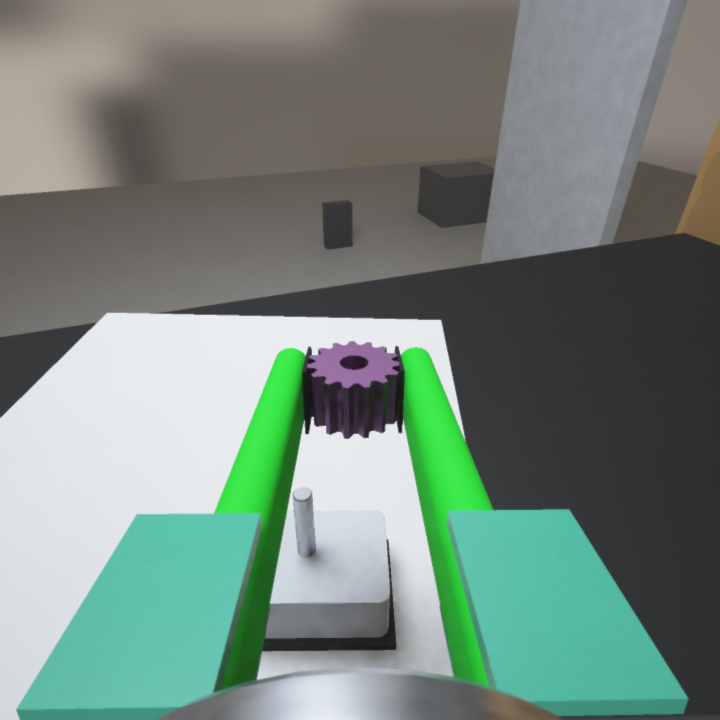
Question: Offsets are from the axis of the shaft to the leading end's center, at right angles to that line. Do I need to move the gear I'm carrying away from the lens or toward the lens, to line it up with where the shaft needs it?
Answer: I need to move it away from the lens.
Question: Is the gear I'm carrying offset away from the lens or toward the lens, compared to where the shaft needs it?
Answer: It's offset toward the lens.
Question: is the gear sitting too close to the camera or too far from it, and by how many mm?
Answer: too close to the camera, 13.4 mm
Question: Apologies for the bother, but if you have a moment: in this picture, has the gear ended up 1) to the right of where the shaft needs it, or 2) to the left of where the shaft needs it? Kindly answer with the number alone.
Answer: 1
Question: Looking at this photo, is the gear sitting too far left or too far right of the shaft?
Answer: It's sitting too far right.
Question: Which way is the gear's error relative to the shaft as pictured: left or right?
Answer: Right
